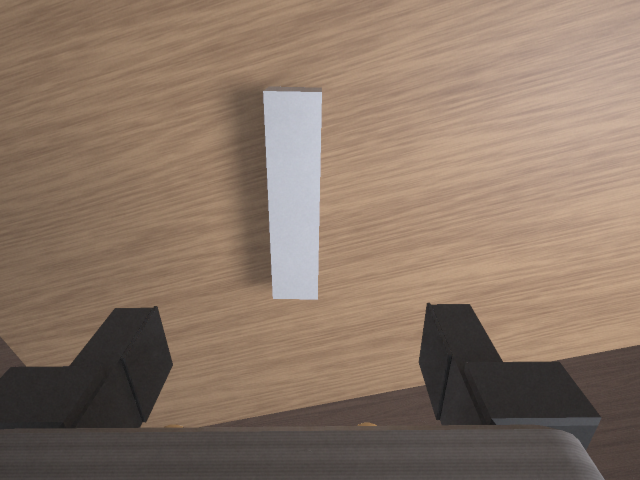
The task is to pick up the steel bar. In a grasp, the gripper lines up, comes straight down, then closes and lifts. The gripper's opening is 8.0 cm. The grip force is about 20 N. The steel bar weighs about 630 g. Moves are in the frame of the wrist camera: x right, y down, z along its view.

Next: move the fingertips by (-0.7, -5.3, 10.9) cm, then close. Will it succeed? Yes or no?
Yes

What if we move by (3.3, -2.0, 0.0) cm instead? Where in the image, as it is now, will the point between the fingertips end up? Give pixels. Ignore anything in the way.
(400, 269)

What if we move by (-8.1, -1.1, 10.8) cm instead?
(170, 270)
